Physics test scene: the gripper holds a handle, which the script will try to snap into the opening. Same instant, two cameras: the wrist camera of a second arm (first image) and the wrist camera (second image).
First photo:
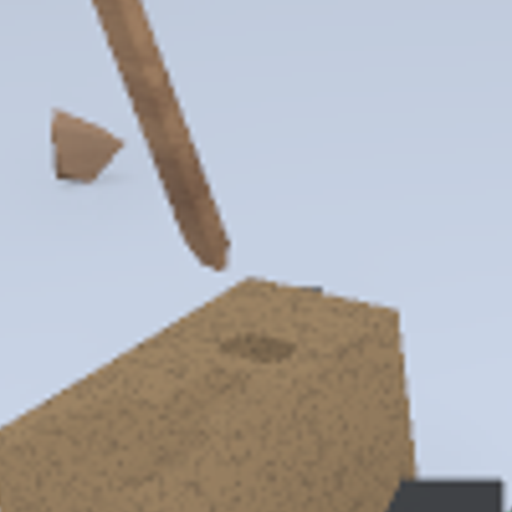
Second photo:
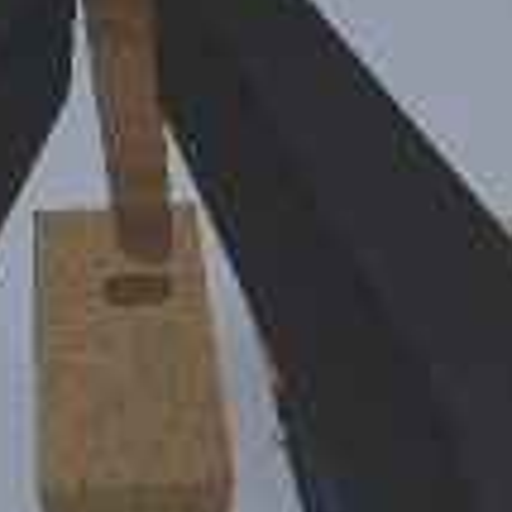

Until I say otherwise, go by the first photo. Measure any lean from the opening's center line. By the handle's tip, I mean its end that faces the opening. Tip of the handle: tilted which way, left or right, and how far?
10° to the right

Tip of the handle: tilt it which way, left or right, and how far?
10° to the left

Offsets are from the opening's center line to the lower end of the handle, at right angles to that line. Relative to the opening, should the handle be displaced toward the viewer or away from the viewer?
Away from the viewer

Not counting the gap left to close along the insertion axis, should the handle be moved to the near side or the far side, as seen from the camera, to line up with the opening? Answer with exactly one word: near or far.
far

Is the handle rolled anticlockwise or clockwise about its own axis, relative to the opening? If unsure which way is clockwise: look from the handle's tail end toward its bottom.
Clockwise

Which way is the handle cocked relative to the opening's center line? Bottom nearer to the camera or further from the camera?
Further

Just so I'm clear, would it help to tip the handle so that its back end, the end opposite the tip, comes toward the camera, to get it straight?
No

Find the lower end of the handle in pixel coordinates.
(214, 263)

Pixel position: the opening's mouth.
(258, 347)

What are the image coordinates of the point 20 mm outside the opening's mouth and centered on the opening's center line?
(238, 224)

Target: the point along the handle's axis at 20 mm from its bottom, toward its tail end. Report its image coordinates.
(168, 140)

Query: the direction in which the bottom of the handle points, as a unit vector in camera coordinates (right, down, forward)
[0.22, 0.80, 0.56]

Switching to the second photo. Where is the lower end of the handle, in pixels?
(146, 258)

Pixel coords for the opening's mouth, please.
(138, 288)

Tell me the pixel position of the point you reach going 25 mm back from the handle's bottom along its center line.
(137, 175)

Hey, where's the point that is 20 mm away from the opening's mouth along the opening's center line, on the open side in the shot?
(137, 213)

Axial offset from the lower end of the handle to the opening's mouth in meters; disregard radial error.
0.0169 m

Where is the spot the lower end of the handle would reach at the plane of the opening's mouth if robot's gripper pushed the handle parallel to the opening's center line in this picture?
(146, 320)

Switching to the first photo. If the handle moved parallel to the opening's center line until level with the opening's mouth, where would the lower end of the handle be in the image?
(232, 369)

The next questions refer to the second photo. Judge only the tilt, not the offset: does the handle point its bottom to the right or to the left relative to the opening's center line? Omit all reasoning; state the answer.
Right

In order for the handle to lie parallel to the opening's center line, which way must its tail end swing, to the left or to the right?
Right

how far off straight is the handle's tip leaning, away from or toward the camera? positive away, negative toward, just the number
+11°

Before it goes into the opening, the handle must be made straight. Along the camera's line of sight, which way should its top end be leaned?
Away from the camera

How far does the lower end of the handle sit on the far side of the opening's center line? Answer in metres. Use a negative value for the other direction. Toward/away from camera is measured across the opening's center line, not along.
-0.0069

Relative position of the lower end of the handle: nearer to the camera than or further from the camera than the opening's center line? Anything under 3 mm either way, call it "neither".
Nearer
